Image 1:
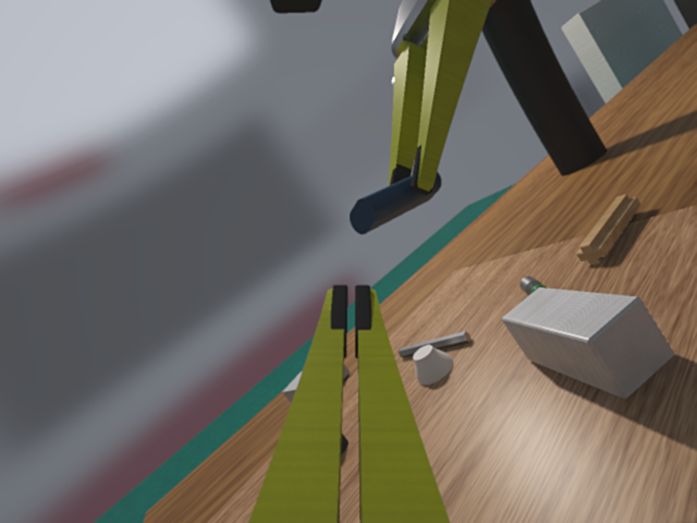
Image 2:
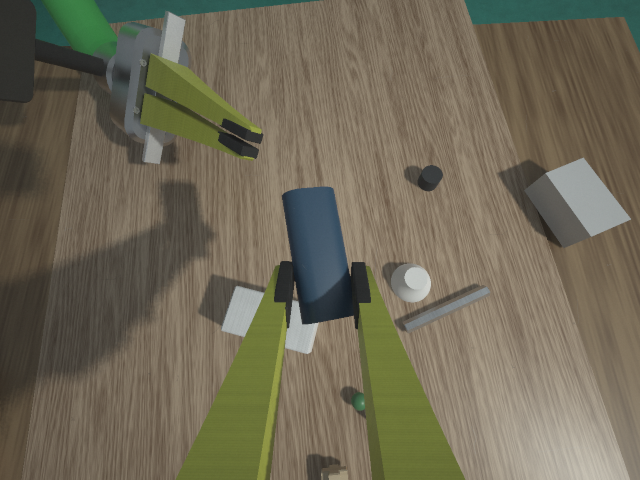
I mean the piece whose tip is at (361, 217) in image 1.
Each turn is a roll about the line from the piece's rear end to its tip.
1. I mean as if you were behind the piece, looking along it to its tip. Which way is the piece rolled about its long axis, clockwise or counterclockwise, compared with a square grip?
clockwise
